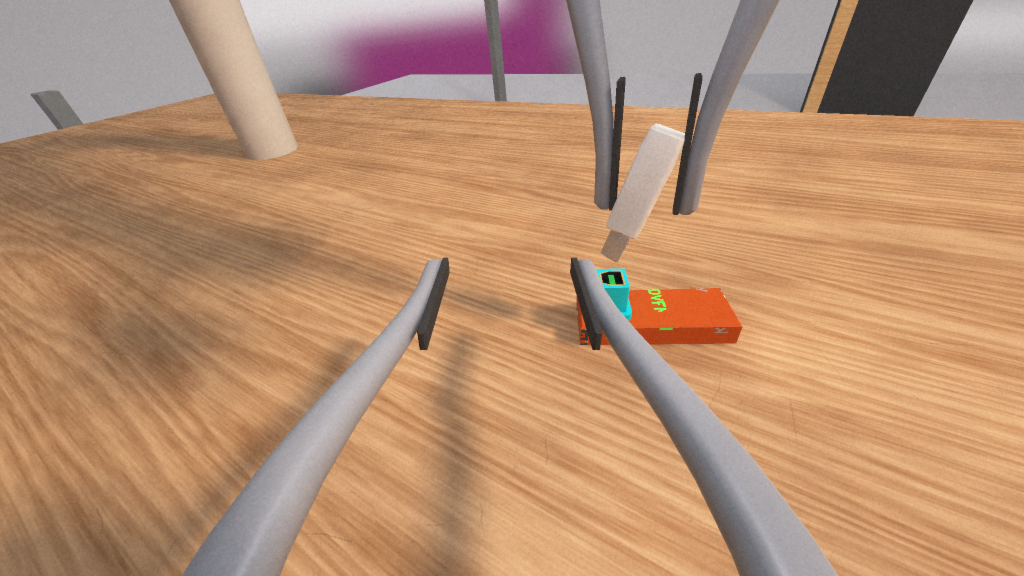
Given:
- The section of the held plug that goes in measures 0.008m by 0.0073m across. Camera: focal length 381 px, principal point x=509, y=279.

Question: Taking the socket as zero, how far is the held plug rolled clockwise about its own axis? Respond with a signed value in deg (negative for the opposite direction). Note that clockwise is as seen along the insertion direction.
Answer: +25

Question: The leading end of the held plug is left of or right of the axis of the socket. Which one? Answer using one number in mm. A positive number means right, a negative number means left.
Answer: -1.0

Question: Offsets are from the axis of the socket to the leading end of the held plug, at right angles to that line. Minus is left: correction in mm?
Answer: 1.0 mm

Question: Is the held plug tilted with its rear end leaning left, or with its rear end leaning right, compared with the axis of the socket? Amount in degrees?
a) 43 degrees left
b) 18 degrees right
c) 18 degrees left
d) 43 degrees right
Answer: b

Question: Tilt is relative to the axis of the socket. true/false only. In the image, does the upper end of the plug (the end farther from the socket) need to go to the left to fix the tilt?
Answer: true

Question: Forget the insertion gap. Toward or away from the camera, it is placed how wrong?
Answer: Too much toward the camera

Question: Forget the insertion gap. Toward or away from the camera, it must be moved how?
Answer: Away from the camera

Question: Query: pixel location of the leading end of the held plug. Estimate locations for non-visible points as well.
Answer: x=611, y=254

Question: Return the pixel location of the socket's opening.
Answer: x=611, y=278

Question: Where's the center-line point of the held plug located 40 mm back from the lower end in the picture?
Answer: x=659, y=152

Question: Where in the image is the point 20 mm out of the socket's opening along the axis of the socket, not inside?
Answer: x=615, y=235

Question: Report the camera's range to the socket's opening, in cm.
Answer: 16.0 cm

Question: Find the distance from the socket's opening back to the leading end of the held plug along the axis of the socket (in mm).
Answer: 13.2 mm

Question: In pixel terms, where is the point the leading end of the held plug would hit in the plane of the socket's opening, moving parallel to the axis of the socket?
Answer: x=608, y=281
